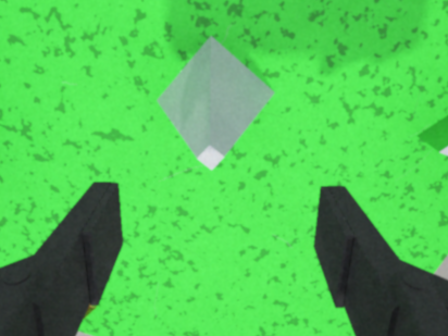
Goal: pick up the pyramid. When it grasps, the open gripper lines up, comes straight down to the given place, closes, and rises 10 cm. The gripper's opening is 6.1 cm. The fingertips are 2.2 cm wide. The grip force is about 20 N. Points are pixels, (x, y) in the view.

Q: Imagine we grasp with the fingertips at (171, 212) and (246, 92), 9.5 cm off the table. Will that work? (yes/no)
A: yes
